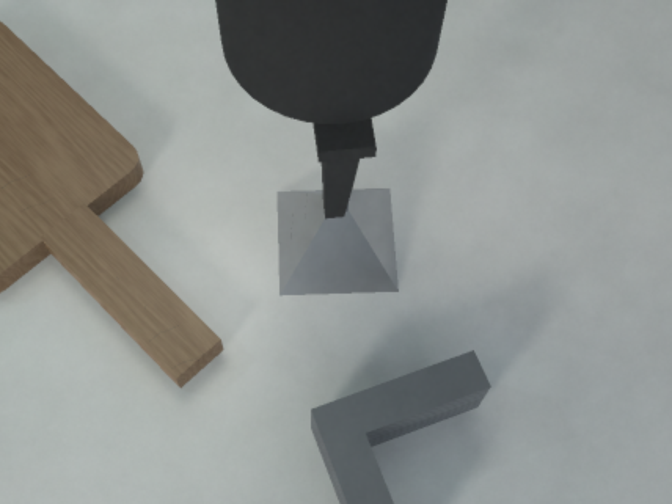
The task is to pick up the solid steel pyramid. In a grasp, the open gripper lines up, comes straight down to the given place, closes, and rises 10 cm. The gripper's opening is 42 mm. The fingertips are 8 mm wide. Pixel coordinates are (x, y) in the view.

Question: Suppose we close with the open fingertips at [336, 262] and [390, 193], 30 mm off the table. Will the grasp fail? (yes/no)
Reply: yes
